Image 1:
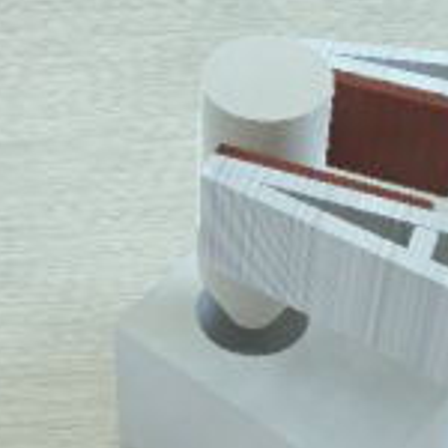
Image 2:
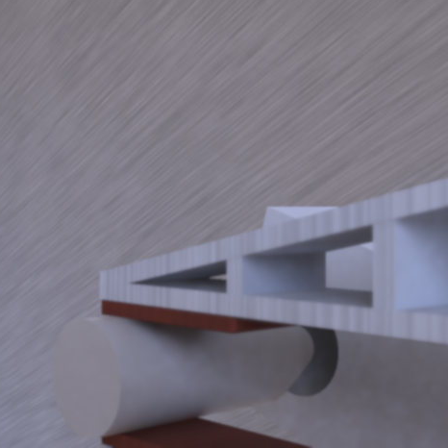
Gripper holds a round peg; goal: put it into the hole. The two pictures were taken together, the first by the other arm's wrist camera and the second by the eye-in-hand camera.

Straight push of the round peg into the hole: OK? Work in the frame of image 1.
Yes. It's lined up and straight, so push it straight in.
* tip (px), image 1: (252, 309)
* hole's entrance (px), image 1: (252, 311)
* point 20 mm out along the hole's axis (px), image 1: (258, 218)
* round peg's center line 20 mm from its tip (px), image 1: (257, 217)
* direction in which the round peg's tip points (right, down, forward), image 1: [0.03, 0.70, 0.71]
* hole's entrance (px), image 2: (298, 346)
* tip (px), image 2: (297, 346)
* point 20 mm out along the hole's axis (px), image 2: (215, 359)
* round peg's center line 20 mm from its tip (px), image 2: (214, 358)
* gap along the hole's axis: 0 mm
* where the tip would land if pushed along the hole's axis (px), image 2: (298, 346)
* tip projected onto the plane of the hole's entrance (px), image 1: (252, 310)
